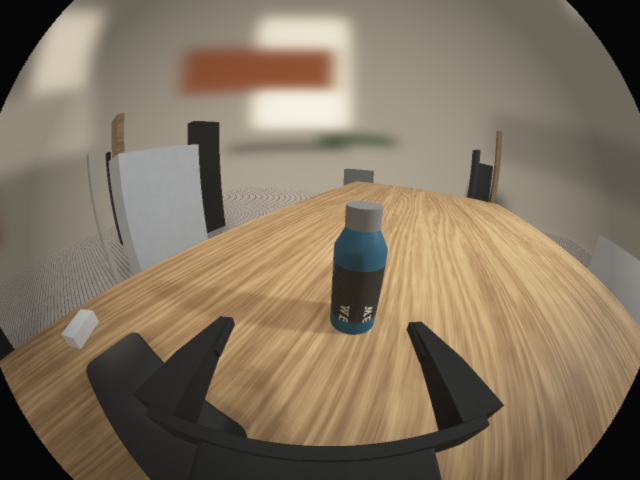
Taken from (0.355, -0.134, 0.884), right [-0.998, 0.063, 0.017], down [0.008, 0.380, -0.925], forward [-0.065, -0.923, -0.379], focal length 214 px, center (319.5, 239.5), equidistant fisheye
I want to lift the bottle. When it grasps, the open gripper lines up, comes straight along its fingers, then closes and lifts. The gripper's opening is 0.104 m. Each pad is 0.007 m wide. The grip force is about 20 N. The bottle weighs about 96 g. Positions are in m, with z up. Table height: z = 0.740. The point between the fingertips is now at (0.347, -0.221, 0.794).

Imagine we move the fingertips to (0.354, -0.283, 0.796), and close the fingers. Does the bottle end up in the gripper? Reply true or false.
false

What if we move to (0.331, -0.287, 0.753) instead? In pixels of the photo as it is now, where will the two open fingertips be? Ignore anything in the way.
(277, 305) and (386, 306)

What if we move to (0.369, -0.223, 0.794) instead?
(204, 315) and (372, 327)
